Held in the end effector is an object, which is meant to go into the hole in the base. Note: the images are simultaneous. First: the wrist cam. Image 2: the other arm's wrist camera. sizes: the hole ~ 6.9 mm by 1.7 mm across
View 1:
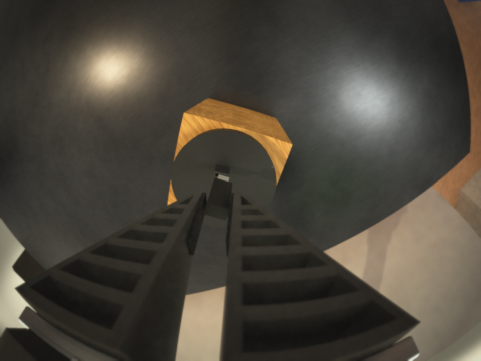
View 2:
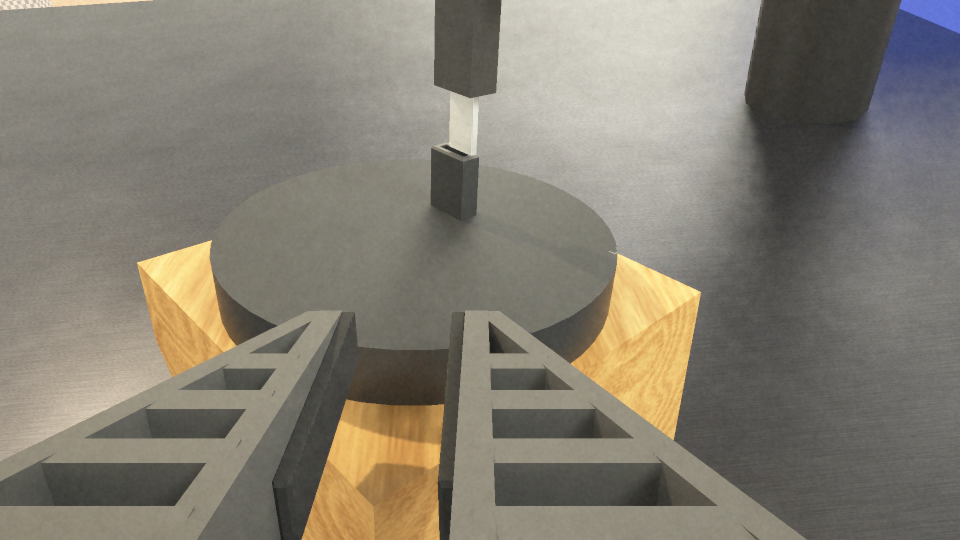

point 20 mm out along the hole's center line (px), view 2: [458, 44]
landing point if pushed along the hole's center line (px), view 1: [223, 176]
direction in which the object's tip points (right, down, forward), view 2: [-0.05, 0.86, 0.50]

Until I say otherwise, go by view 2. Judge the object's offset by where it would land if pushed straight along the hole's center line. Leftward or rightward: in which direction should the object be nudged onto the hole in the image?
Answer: Leftward

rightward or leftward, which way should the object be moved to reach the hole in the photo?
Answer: leftward
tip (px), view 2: [462, 150]
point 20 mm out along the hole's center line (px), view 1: [217, 190]
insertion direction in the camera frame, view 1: [0.00, -0.40, 0.92]
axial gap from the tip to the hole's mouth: 0.5 mm
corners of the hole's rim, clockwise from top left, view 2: [440, 146], [446, 144], [470, 154], [463, 156]
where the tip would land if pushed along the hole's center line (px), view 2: [462, 152]
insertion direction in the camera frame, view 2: [-0.05, 0.86, 0.50]
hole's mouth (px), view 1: [220, 176]

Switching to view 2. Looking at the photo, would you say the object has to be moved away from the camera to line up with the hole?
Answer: Yes

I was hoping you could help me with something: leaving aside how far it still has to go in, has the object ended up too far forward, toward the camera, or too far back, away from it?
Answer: forward
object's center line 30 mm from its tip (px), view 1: [218, 201]
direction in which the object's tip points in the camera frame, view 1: [0.00, -0.40, 0.92]

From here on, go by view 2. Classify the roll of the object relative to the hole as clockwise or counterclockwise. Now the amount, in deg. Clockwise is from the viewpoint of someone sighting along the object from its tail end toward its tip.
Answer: clockwise, 2 deg
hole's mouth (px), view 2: [454, 150]
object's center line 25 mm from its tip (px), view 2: [467, 14]

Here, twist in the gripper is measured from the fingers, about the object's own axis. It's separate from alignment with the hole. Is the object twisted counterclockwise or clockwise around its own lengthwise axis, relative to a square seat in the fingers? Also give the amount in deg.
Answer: clockwise, 19 deg

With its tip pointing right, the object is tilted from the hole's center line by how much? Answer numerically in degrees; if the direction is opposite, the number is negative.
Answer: 0
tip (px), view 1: [223, 176]

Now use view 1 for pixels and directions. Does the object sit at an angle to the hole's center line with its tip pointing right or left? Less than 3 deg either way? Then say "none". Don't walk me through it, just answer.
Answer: none
